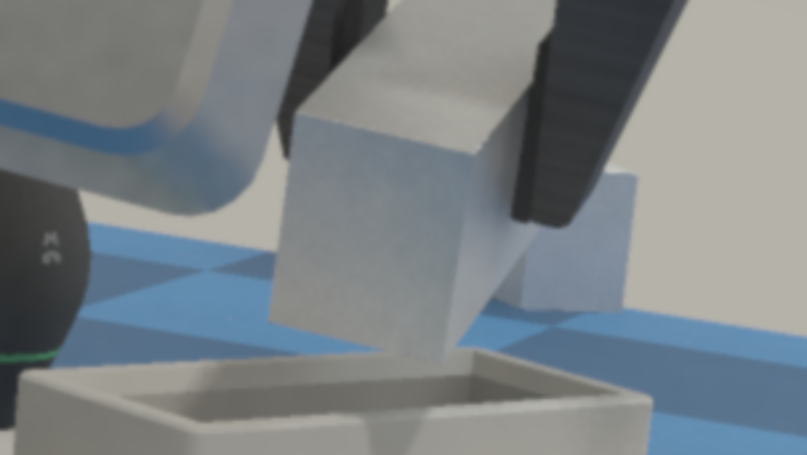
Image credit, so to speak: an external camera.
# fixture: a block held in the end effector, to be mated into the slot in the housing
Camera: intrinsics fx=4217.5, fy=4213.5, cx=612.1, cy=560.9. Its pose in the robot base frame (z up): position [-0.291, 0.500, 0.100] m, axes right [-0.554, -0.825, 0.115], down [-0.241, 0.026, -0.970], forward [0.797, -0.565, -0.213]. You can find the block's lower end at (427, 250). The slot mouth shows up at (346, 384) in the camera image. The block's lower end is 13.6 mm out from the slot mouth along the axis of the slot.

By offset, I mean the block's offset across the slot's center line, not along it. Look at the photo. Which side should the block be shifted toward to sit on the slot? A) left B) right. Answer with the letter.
A

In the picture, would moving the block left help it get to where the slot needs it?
Yes

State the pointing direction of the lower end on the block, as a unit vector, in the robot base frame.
[0.23, -0.10, -0.97]

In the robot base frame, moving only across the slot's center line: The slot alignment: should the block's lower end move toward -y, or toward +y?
+y

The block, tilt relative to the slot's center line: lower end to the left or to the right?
left

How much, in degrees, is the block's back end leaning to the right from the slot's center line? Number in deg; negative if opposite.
2

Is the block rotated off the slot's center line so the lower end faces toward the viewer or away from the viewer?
away

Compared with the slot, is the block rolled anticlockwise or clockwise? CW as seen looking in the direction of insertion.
anticlockwise

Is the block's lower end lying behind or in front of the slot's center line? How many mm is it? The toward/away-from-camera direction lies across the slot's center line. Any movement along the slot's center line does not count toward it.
behind, 5.2 mm

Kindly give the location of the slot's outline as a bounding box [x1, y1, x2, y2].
[79, 355, 597, 417]

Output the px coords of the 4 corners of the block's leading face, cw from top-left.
(414, 148), (571, 185), (442, 364), (267, 322)

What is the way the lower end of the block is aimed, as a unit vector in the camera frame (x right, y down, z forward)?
[-0.16, 0.88, 0.44]

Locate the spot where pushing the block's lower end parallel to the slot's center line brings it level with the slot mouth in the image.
(413, 382)

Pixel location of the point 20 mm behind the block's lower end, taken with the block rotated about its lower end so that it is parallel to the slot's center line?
(448, 51)

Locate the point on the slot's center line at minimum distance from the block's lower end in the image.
(360, 250)
